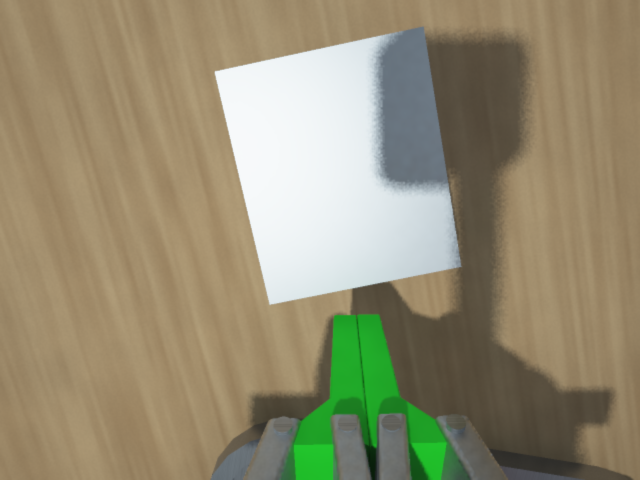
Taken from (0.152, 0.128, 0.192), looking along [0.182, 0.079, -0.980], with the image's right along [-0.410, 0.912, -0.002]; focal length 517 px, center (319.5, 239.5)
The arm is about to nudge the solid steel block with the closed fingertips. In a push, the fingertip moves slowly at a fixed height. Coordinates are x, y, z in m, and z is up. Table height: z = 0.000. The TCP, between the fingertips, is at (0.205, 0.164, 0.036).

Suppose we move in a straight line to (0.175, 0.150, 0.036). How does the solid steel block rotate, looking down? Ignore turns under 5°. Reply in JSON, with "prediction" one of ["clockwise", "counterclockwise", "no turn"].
{"prediction": "no turn"}

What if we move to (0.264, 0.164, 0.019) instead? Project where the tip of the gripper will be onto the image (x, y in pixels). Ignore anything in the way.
(286, 457)
